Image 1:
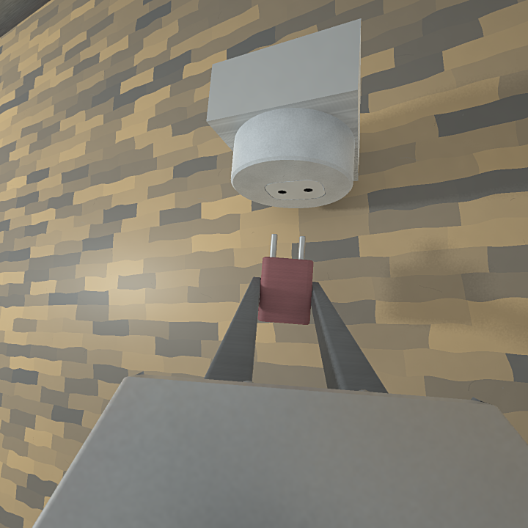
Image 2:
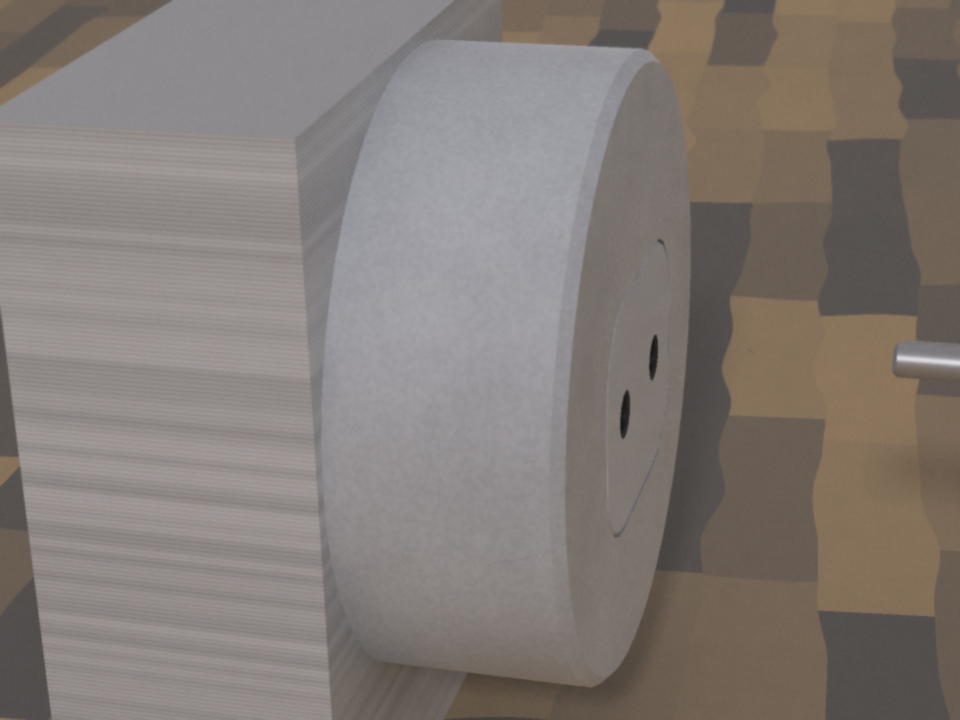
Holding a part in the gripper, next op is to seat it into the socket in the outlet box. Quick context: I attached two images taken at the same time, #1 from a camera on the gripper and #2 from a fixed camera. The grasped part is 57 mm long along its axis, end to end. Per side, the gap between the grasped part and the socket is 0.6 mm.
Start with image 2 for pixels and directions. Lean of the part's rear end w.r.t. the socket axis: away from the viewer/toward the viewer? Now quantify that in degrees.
0°
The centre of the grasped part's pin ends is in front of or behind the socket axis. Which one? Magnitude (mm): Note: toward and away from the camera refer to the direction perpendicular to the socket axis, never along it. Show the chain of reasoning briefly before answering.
Image 2: tip at x=899, y=357, socket at x=639, y=385
Image 1: tip at x=288, y=235, socket at x=294, y=191
Let g be the gap along the axis, d the offset away from image 2's camera, and s the offset downward in image 2
s ≈ -6.4 mm
In image 2 it looks 32.6 mm out along the axis: 0.98 g + 0.18 d = 32.6
In image 1 it looks -2.2 mm across the axis (right is positive): 0.99 d - 0.14 s = -2.2
Solving: g = 33.8 mm, d = -3.1 mm
Final answer: 3.1 mm in front
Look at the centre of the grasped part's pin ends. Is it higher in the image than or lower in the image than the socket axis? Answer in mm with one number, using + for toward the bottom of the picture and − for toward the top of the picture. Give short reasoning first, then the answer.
Tip at x=899, y=357, socket at x=639, y=385
Gap along the axis ≈ 33.7 mm
Pushed straight in, it lands at x=639, y=336
Its miss has a component of 48.0 px toward the top of the picture
Scale that way ≈ 7.56 px/mm
Offset = 48.0 / 7.56 = 6.3 mm
Final answer: -6.3
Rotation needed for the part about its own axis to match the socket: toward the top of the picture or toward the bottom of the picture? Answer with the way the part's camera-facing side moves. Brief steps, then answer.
Across its tip, its midline runs from x=897, y=374 to x=900, y=341
Matched to the socket, that would run from x=898, y=372 to x=899, y=342
So it's rolled about 22° toward the top of the picture
Final answer: Down
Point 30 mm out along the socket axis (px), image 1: x=292, y=232
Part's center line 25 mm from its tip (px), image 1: x=286, y=272
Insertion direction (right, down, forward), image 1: [0.08, -0.99, 0.09]
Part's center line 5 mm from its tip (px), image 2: x=939, y=360
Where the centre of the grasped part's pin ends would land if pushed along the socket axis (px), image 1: x=291, y=187
